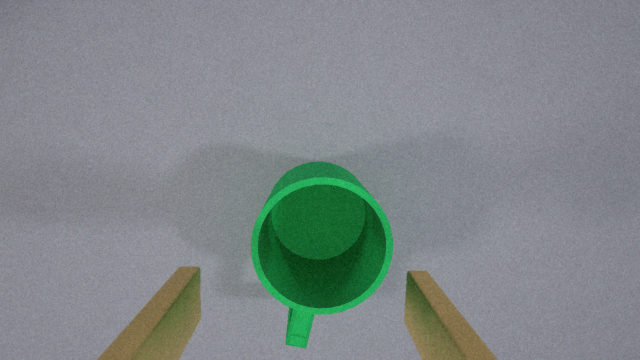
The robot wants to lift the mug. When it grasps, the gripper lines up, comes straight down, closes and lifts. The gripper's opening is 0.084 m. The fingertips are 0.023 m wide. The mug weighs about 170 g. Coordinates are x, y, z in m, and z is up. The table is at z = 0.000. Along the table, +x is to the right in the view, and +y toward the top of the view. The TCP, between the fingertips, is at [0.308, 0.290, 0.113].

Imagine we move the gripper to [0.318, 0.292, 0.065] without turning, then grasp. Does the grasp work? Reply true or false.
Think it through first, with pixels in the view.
Open fingertips: [243, 250] and [401, 253]
Their height above the table: 0.065 m
Way in: clear.
The fingers overlap it by 0.011 m from their tips.
Width at the pads: 0.071 m
Once gripped, the pads press on it head-on.
Weight: about 170 g
Center of mass: [317, 234], 0.001 m horizontally from the middle of where it's gripped
The pads can hold that.
Answer: true
